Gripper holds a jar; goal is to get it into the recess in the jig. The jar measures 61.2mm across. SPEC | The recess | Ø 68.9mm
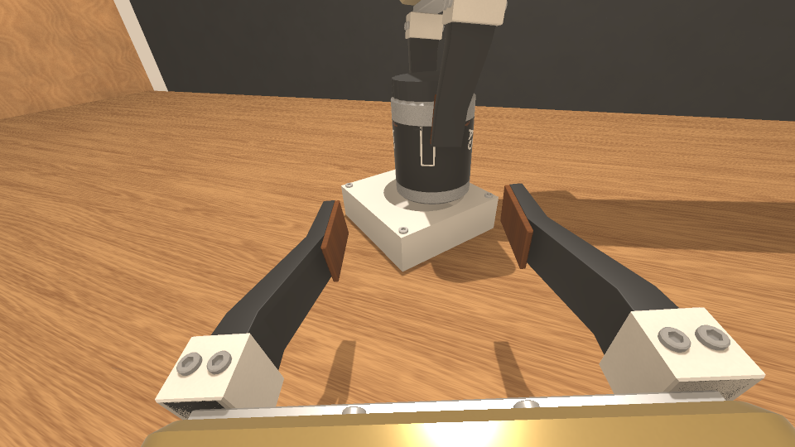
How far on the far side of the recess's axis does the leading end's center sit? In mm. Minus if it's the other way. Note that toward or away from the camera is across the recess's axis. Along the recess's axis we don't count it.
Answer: 2
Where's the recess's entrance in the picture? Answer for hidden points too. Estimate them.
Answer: (423, 190)
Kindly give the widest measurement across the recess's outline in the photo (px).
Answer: 81 px
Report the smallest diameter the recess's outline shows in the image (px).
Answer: 38 px
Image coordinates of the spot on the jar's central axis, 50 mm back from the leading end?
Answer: (432, 129)
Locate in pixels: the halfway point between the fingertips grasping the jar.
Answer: (431, 135)
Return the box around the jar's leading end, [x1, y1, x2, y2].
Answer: [399, 174, 466, 204]
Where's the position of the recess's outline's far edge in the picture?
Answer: (424, 173)
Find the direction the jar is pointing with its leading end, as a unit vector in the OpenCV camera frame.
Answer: [0.06, 0.85, 0.53]
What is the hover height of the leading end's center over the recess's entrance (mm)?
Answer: 1 mm
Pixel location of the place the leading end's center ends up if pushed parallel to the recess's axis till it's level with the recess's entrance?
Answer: (432, 189)
